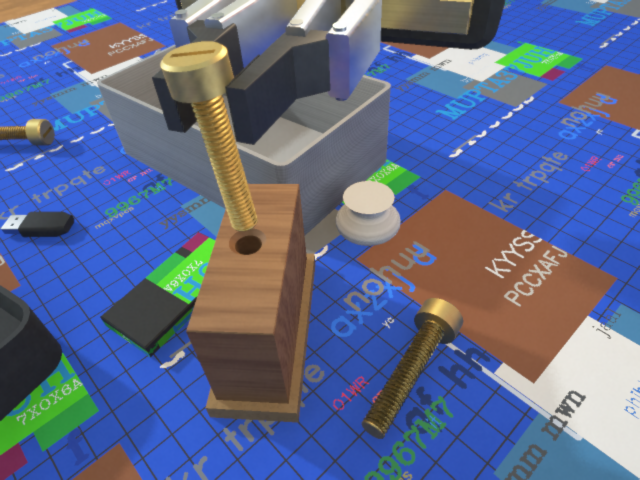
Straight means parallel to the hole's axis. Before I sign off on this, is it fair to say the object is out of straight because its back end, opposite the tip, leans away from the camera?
Yes
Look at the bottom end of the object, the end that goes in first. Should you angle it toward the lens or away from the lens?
away
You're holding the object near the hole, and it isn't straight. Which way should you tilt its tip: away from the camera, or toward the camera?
away
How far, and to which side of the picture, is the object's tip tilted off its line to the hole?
3.5° to the right
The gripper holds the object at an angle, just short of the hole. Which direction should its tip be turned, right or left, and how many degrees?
Left, 3.5 degrees
